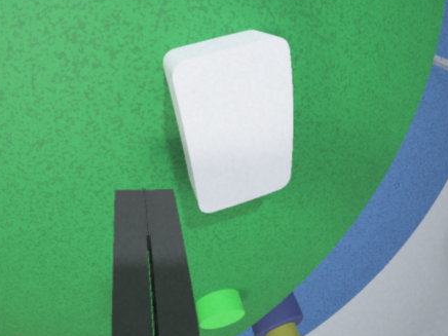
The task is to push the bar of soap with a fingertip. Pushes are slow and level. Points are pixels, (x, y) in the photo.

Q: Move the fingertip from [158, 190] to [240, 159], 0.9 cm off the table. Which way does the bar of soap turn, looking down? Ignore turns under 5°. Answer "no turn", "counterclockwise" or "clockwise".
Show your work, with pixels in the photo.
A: In the photo, it goes mostly right.
The center of mass is at [234, 125].
The push's line passes below the center of mass.
Pushing right, below the center of mass, turns it counterclockwise.
Answer: counterclockwise
